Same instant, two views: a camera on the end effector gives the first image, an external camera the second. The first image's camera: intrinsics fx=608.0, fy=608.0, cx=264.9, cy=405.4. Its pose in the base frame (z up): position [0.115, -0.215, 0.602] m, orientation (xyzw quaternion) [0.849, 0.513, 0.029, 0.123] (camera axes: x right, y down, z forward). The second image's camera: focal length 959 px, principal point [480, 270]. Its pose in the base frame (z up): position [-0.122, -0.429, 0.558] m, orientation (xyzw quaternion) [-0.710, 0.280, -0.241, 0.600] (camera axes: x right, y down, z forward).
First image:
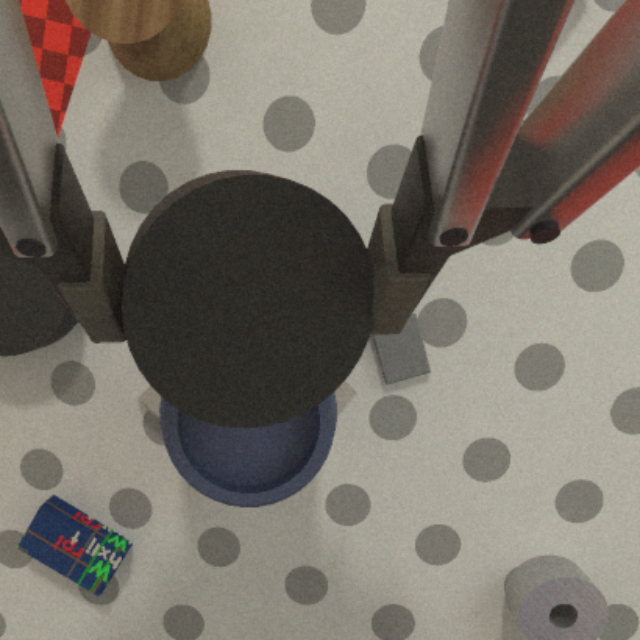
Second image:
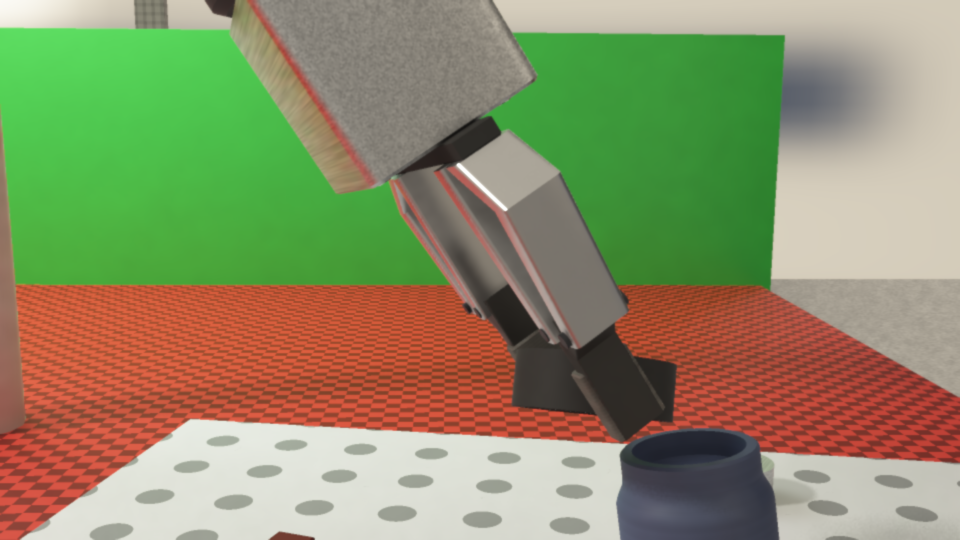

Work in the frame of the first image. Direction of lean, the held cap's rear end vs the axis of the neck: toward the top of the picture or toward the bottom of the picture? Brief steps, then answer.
Leading end at [239, 291]
10 mm back along its center line: [246, 301]
If it were straight, that would be at [238, 288]
The difference has a component of 13.0 px toward the bottom of the picture
At about 4.66 px/mm, that's 13.0 / 4.66 = 2.8 mm
Its rear end leans asin(2.8 / 10) = 16° that way, so its leading end points toward the top of the picture
Answer: Down
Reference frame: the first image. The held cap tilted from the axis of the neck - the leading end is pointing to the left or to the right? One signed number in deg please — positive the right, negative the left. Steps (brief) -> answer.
Leading end at [239, 291]
10 mm back along its center line: [246, 301]
If it were straight, that would be at [238, 288]
The difference has a component of 7.8 px to the right
At about 4.59 px/mm, that's 7.8 / 4.59 = 1.7 mm
Its rear end leans asin(1.7 / 10) = 10° that way, so its leading end points to the left
Answer: -10
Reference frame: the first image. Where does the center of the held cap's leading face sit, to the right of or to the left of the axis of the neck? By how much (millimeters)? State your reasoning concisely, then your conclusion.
Leading end at [239, 291], neck at [248, 424]
Gap along the axis ≈ 18.4 mm
Pushed straight on, it lands at [240, 295]
Its miss has a component of 7.9 px to the left
Scale that way ≈ 3.75 px/mm
Offset = 7.9 / 3.75 = 2.1 mm
Answer: Left, 2.1 mm
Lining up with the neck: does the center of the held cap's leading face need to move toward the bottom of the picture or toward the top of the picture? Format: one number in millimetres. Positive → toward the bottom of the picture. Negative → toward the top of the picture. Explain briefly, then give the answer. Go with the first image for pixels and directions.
Leading end at [239, 291], neck at [248, 424]
Gap along the axis ≈ 18.4 mm
Pushed straight on, it lands at [240, 295]
Its miss has a component of 128.8 px toward the top of the picture
Scale that way ≈ 3.75 px/mm
Offset = 128.8 / 3.75 = 34.3 mm
Answer: 34.3
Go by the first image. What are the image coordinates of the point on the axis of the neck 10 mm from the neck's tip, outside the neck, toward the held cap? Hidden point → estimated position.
[249, 430]
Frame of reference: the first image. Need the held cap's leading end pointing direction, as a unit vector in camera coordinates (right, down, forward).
[-0.20, -0.40, 0.90]
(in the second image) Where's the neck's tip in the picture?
[688, 446]
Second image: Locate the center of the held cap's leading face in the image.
[591, 414]
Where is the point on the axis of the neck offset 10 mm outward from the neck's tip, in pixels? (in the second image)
[685, 418]
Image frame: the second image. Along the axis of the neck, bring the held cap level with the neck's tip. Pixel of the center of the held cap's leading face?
[597, 468]
